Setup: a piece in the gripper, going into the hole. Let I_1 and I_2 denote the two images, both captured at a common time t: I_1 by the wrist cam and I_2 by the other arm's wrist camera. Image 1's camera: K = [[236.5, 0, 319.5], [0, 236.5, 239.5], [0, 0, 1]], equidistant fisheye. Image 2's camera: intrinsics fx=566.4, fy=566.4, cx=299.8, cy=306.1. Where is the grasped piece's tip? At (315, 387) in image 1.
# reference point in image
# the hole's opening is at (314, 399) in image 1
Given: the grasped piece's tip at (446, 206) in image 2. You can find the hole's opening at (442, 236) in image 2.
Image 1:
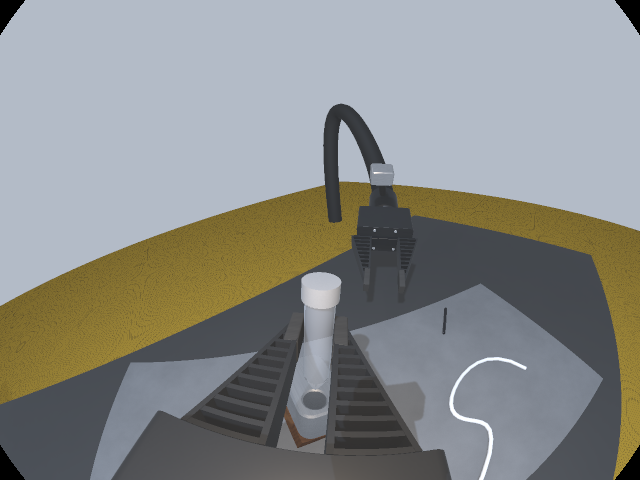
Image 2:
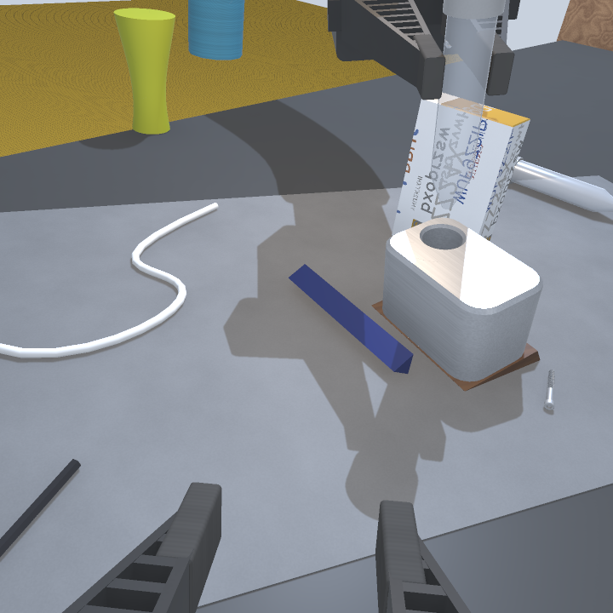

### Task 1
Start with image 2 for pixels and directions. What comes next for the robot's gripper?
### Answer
It's lined up and straight, so slide it straight in.
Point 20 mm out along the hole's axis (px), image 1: (315, 386)
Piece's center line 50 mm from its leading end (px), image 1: (318, 344)
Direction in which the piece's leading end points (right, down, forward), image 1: [-0.04, 0.95, 0.30]
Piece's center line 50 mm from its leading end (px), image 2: (460, 105)
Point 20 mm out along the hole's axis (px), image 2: (447, 201)
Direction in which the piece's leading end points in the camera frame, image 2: [0.05, 0.75, 0.66]
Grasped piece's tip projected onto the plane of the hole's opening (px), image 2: (442, 236)
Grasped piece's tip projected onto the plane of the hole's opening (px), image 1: (314, 399)
